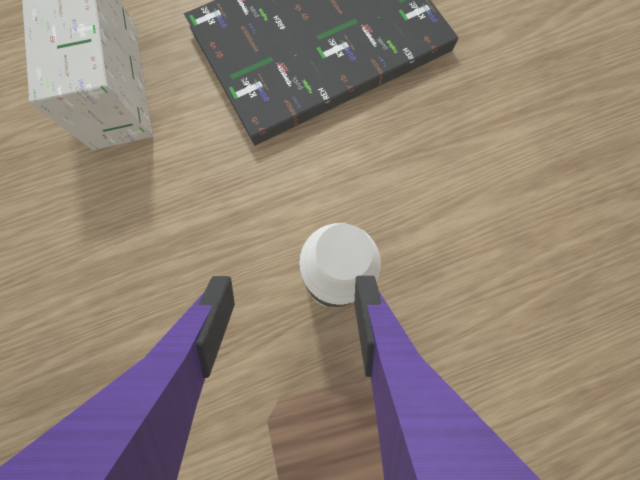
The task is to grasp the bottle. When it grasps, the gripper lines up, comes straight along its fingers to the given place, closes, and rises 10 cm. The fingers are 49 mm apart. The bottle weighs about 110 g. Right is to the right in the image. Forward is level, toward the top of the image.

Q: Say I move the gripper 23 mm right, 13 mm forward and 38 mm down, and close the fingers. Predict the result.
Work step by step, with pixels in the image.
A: Open fingertips: (297, 272) and (391, 272)
Their height above the table: 96 mm
Way in: clear.
The fingers overlap it by 14 mm from their tips.
Width at the pads: 26 mm
Once gripped, the pads press on it about 15° from head-on.
Weight: about 110 g
Center of mass: (337, 269)
The pads can hold that.
Answer: It's held firmly, and lifts cleanly.

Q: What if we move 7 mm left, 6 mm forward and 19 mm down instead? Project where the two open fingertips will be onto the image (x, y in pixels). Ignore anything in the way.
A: (228, 280) and (334, 280)

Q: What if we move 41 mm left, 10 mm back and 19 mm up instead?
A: (96, 315) and (240, 315)
